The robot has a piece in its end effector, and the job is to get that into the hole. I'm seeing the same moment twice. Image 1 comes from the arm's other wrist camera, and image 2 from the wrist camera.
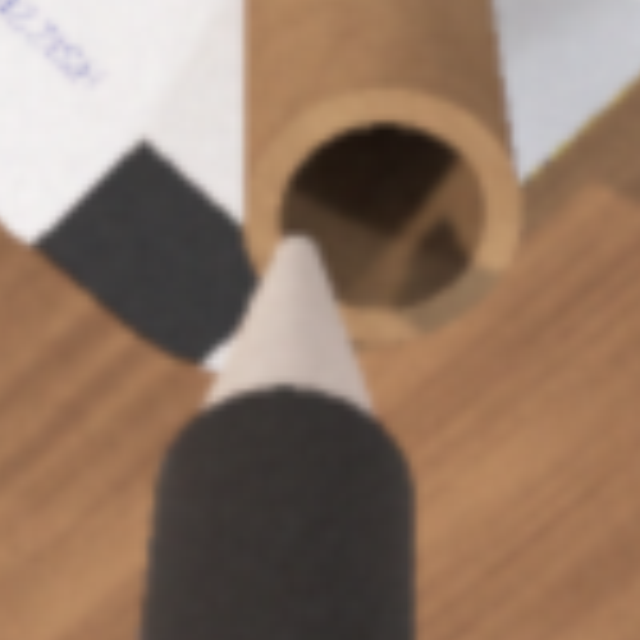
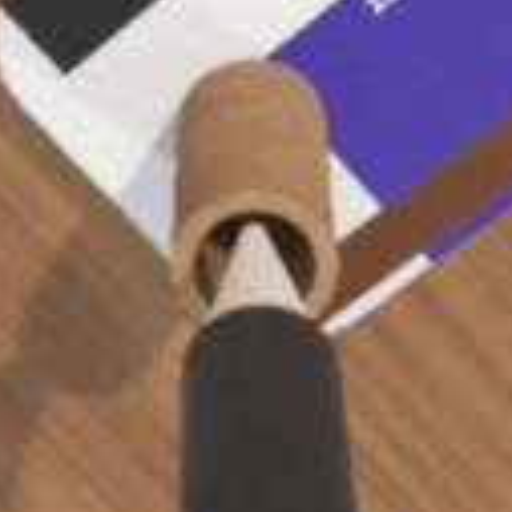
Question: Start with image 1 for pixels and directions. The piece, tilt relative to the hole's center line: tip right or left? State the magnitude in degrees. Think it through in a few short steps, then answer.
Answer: Tip at x=297, y=253
30 mm back along its center line: x=280, y=584
If it were straight, that would be at x=306, y=588
The difference has a component of 25.6 px left
At about 24.78 px/mm, that's 25.6 / 24.78 = 1.0 mm
Its rear end leans asin(1.0 / 30) = 2° that way, so its tip points right
Answer: Right, 2 degrees
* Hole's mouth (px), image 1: x=382, y=218
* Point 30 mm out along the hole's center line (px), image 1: x=405, y=543
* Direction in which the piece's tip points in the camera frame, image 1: [0.07, -0.57, 0.82]
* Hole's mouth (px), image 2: x=254, y=267
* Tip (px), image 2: x=253, y=235
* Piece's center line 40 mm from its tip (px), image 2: x=267, y=502
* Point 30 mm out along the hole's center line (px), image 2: x=259, y=469
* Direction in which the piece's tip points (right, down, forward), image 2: [-0.01, -0.51, 0.86]
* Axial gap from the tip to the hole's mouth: 2.7 mm
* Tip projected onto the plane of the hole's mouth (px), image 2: x=253, y=220
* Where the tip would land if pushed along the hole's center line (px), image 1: x=296, y=228
